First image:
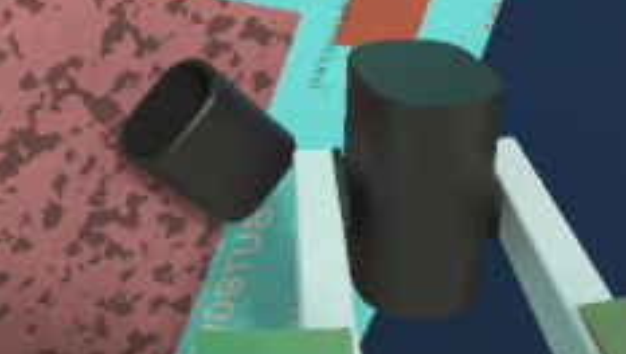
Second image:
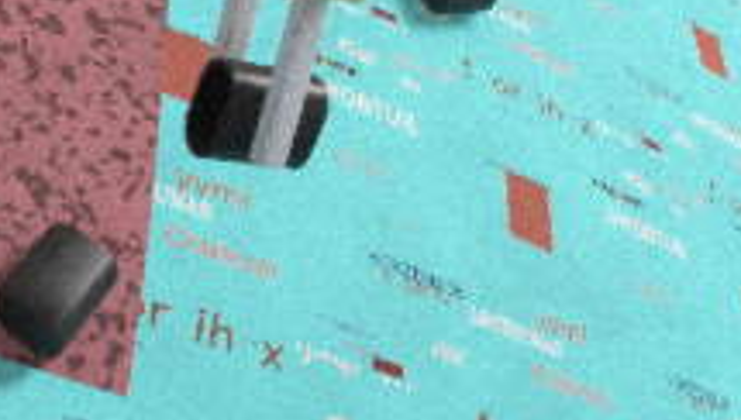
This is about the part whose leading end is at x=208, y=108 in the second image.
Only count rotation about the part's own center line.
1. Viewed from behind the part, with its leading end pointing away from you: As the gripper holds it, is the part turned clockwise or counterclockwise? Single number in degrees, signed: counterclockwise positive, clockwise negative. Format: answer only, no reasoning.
10
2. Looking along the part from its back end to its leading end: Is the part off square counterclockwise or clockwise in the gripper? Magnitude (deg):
10° counterclockwise
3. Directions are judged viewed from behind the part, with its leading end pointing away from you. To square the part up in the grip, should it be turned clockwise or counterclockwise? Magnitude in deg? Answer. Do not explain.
10° clockwise
